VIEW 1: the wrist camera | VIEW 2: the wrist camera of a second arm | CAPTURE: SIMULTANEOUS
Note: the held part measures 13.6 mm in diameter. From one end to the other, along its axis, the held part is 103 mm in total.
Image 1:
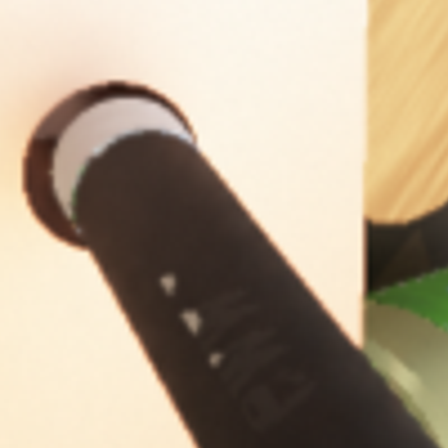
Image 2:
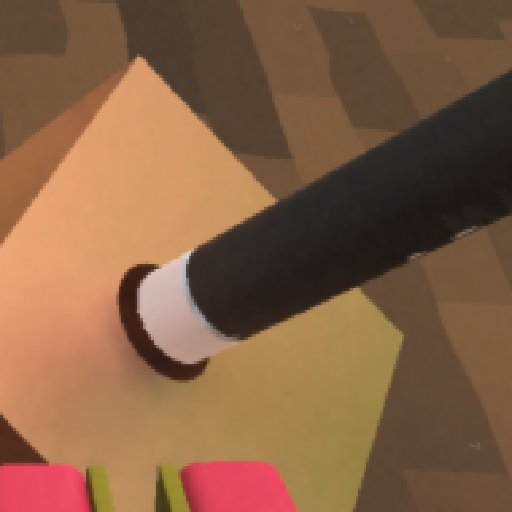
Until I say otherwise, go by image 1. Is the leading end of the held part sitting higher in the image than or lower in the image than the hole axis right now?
Higher
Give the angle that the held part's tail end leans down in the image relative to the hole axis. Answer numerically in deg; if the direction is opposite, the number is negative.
0
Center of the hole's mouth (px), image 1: (111, 168)
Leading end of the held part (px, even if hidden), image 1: (120, 162)
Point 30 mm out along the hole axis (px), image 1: (192, 295)
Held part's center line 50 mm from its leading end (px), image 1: (281, 405)
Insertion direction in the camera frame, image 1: [-0.23, -0.33, 0.92]
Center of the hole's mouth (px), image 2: (165, 321)
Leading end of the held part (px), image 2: (170, 319)
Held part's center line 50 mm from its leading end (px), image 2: (485, 155)
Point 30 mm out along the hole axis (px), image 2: (333, 234)
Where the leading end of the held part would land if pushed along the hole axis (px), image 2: (160, 324)
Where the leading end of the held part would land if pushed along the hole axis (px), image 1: (115, 155)
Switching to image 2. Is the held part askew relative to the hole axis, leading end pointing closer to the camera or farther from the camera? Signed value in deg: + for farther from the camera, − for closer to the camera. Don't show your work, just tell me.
0
